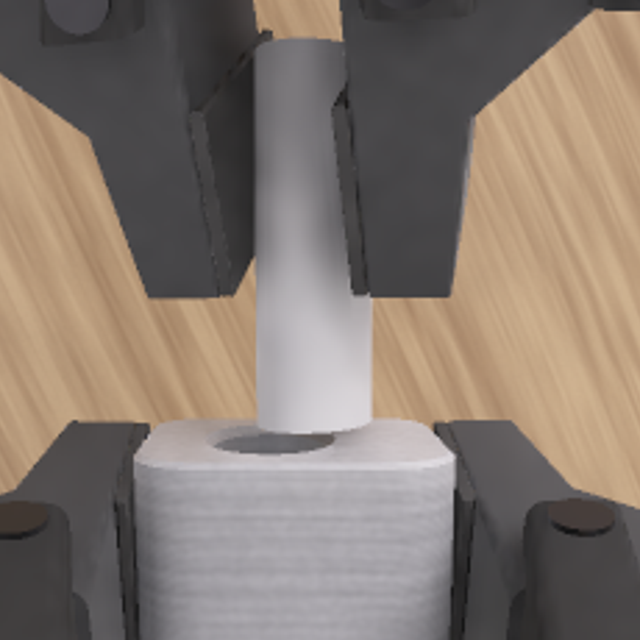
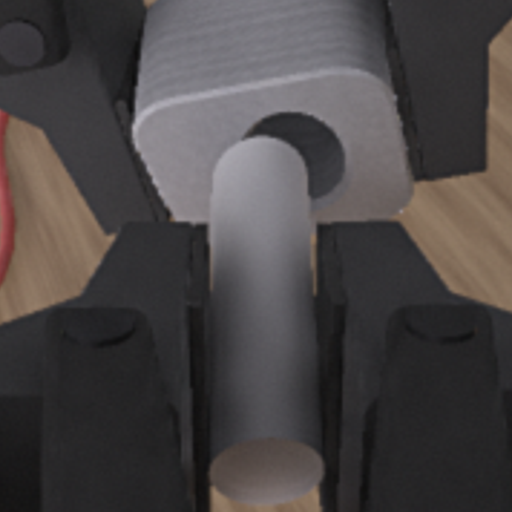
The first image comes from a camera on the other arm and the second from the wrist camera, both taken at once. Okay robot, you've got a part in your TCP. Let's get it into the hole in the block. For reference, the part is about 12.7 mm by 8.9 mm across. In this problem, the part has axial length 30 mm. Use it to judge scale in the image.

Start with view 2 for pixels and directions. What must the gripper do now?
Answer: Twist the part 18.2° counterclockwise, as seen from its rear end. Move the part 4 mm right and 1 mm closer to the camera. Then slide it straight in.
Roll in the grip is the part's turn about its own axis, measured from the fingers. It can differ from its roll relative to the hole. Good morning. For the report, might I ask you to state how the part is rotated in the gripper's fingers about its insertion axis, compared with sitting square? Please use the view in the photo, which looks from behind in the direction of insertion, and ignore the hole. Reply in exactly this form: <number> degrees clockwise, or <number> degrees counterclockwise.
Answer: 3.0 degrees clockwise
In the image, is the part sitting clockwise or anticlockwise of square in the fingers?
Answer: clockwise
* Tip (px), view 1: [314, 421]
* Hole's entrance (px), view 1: [269, 438]
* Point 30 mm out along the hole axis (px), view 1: [271, 67]
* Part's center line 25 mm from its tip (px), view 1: [312, 113]
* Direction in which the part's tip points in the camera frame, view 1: [0.01, 1.00, 0.06]
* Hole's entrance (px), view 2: [297, 164]
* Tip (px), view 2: [259, 182]
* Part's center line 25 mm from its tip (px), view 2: [265, 419]
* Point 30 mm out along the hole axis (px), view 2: [306, 452]
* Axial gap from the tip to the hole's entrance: 1 mm
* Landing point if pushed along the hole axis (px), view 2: [259, 171]
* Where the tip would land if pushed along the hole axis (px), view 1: [314, 437]
